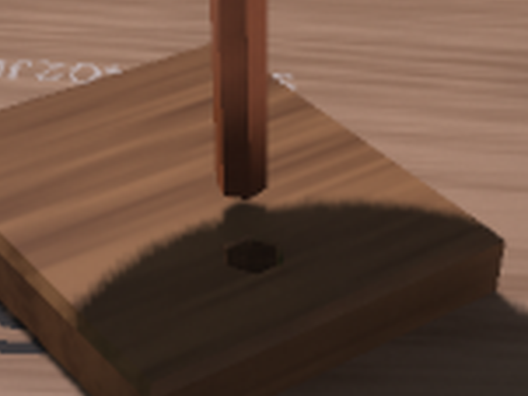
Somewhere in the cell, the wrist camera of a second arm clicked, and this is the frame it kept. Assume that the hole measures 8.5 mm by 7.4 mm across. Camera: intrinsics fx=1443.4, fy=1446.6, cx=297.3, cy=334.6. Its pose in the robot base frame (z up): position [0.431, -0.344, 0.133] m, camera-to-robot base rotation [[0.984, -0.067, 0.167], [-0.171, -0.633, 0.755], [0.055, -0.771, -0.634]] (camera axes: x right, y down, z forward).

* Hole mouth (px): (252,254)
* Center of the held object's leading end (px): (242,187)
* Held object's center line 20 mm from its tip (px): (239,68)
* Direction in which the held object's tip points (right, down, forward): [-0.01, 0.75, 0.66]
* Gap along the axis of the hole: 3.7 mm
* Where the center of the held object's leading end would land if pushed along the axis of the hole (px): (241,208)
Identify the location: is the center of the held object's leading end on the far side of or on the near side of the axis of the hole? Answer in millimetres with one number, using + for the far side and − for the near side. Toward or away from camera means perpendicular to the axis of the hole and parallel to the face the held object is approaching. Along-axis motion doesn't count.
11.4
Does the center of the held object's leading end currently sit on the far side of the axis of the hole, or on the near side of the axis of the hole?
Far side
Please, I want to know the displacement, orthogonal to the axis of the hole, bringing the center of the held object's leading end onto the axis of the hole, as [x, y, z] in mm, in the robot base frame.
[0.0, -11.5, 0.0]
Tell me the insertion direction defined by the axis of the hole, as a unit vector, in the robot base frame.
[0.00, 0.00, -1.00]
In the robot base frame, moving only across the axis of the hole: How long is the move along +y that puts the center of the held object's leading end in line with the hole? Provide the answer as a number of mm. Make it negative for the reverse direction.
-11.5
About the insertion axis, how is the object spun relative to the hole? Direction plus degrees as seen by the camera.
CCW 11.1°
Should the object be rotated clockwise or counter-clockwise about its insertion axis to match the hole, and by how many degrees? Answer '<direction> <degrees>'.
clockwise 11.1
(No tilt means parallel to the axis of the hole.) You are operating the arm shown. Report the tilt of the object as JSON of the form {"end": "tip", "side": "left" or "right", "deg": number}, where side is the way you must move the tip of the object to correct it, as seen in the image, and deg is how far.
{"end": "tip", "side": "left", "deg": 2.7}
